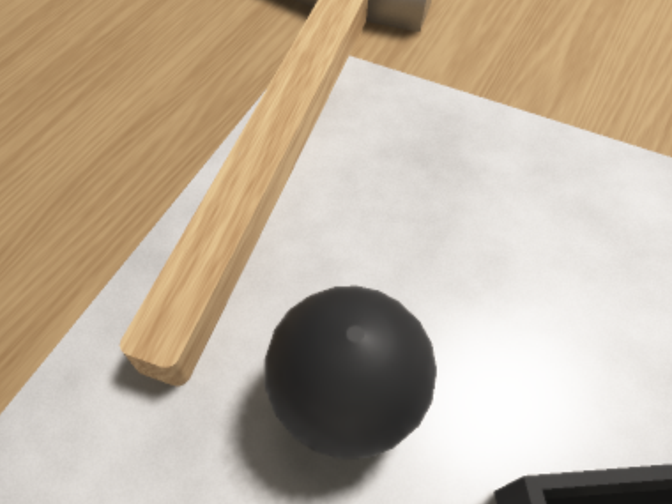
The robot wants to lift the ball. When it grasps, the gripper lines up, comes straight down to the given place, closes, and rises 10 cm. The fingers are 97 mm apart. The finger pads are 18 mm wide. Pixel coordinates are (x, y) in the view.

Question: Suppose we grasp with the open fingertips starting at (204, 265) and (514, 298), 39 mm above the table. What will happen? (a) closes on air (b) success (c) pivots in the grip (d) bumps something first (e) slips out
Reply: e
